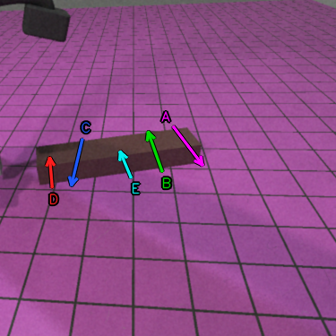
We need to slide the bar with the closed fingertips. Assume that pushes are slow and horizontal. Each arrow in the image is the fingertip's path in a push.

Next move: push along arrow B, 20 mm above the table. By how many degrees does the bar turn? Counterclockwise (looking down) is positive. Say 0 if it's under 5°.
32
